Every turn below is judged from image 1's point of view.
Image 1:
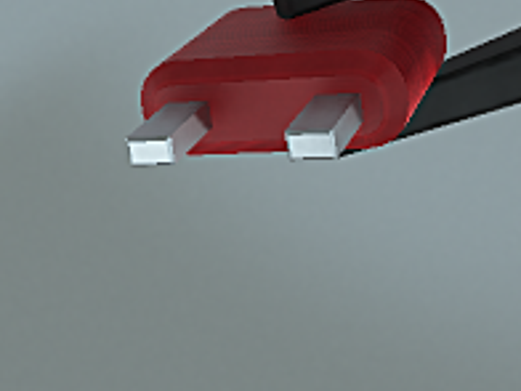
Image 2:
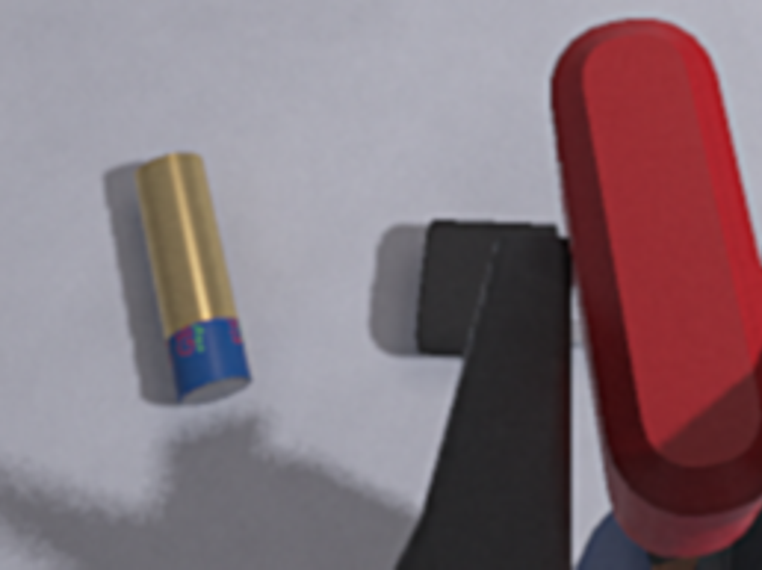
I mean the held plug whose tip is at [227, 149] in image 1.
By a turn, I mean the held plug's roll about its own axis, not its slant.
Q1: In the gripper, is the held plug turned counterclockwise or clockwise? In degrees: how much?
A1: 9 deg clockwise
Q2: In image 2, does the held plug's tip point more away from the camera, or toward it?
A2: away
